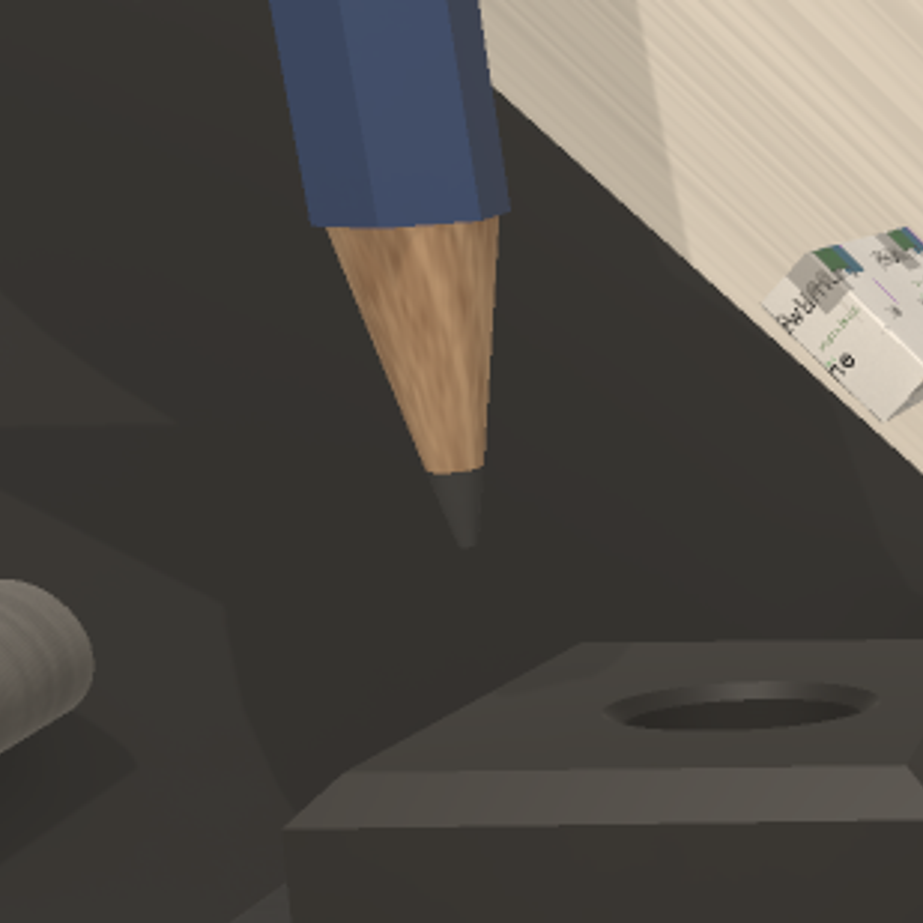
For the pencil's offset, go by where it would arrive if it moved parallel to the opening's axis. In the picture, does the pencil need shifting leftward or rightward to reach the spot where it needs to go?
It needs shifting rightward.

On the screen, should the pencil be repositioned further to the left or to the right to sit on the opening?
It should be repositioned further to the right.

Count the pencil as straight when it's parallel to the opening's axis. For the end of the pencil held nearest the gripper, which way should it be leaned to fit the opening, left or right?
right

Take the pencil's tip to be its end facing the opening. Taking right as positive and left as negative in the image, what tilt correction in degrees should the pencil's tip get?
-4°

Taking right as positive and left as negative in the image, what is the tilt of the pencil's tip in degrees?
4°

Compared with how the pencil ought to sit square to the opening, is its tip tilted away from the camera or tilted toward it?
Away from the camera
